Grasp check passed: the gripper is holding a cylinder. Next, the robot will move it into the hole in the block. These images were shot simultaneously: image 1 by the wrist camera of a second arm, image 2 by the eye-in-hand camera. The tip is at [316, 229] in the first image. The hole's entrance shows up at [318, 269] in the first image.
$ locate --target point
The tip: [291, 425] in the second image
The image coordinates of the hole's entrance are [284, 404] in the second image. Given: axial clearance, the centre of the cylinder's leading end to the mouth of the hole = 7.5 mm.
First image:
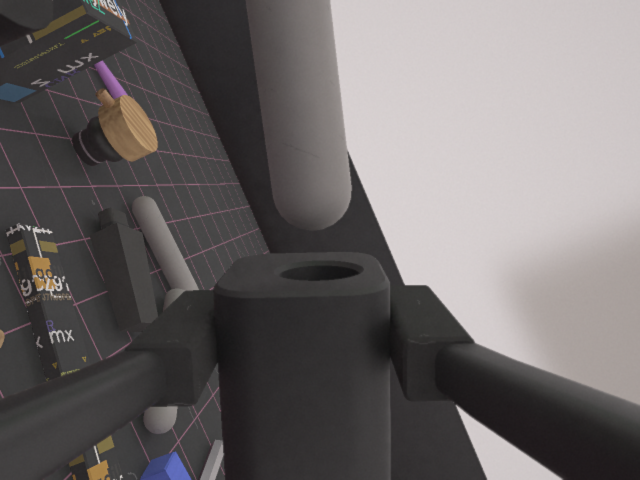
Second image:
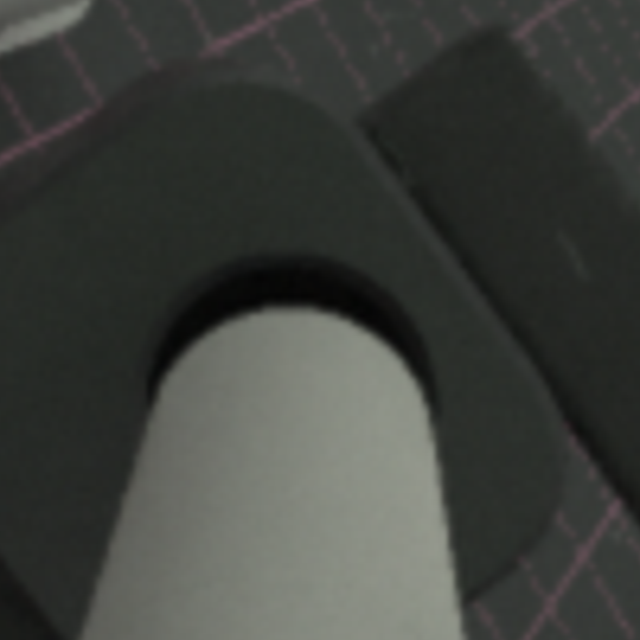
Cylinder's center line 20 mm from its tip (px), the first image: [302, 116]
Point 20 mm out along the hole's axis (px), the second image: [310, 456]
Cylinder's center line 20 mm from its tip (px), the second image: [285, 507]
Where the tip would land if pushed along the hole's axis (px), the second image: [282, 406]
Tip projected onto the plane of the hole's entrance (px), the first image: [317, 269]
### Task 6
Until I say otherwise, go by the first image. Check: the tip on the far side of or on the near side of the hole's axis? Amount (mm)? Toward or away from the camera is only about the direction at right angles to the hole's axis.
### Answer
0 mm
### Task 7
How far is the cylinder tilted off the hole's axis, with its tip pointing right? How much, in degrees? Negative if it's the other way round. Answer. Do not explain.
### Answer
6
